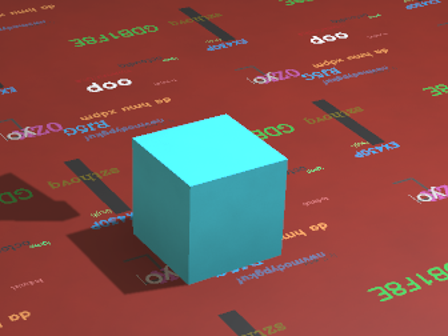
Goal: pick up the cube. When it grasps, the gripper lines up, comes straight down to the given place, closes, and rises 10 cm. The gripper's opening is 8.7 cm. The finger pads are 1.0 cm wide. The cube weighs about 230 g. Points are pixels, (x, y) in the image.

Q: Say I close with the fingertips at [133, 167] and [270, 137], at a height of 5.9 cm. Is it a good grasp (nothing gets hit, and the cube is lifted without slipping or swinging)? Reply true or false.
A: true
